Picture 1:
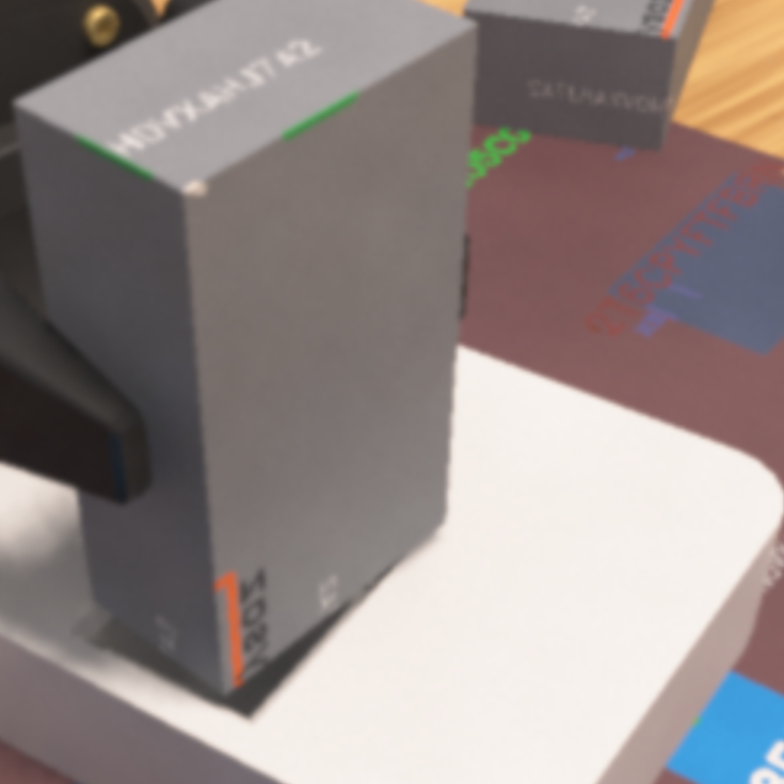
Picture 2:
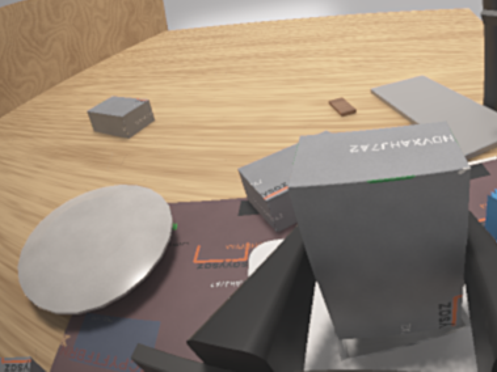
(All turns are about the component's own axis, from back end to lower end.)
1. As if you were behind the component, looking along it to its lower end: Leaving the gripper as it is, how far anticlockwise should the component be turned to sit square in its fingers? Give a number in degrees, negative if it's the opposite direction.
-7
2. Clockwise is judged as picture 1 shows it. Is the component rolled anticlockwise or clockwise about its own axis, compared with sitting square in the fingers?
Anticlockwise
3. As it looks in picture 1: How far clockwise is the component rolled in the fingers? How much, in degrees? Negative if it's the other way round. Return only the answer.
-7
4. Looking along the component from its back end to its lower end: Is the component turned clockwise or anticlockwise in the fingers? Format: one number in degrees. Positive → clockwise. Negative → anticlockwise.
-7
